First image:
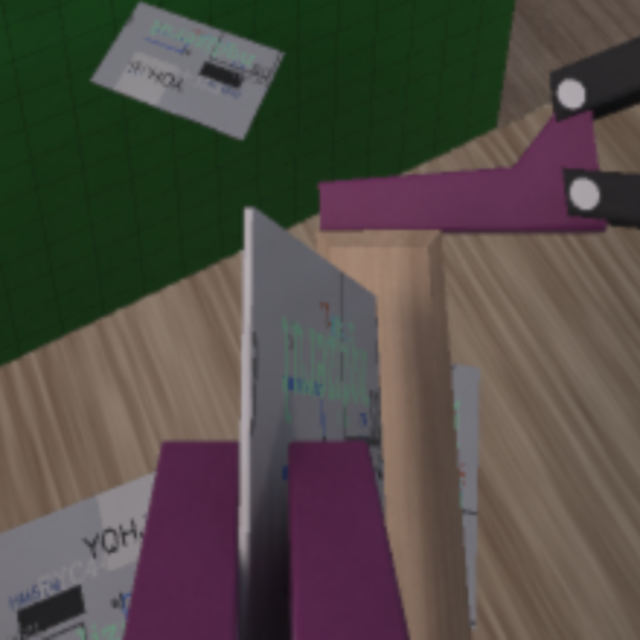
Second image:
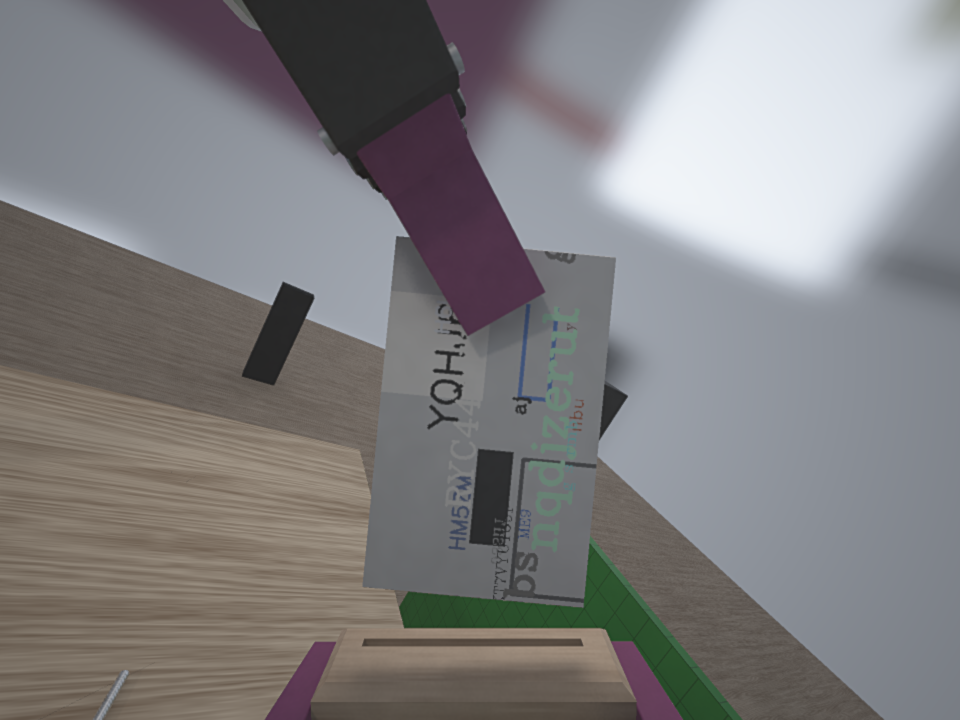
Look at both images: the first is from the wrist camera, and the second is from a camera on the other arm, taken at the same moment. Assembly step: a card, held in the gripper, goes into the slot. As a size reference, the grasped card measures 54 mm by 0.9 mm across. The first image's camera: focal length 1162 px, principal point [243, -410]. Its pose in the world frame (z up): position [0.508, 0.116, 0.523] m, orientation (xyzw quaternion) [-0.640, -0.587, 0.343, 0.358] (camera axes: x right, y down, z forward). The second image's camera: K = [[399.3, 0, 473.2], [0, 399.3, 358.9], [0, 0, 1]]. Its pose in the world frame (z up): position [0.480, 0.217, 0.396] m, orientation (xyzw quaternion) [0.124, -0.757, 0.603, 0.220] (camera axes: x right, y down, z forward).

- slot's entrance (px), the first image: [369, 505]
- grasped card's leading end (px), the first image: [382, 522]
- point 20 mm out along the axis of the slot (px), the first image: [361, 530]
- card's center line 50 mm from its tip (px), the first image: [320, 548]
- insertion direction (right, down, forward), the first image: [0.14, 0.50, 0.85]
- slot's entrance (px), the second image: [472, 642]
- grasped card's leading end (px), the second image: [472, 596]
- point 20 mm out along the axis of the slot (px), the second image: [472, 567]
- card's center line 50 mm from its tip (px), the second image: [492, 393]
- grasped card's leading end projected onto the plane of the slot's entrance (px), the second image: [472, 650]
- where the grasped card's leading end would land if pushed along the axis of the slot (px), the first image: [386, 505]
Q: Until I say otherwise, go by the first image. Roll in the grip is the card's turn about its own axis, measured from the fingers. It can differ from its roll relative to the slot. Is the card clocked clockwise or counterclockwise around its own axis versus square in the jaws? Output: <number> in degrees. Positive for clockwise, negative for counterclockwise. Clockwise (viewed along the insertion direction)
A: 1
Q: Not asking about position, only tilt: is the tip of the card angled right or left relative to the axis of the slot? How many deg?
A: right, 5°
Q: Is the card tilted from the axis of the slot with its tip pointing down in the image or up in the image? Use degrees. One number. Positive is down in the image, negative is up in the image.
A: 5
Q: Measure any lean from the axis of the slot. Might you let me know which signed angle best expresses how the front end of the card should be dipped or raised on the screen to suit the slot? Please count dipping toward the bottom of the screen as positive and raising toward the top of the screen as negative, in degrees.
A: -5°
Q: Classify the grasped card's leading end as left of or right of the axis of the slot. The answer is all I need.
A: right
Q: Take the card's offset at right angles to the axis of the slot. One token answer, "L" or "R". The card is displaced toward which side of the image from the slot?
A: R
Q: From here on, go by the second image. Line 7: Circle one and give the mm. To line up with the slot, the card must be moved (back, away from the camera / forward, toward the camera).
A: Back, away from the camera, 2.6 mm
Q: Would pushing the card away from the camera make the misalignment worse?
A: No
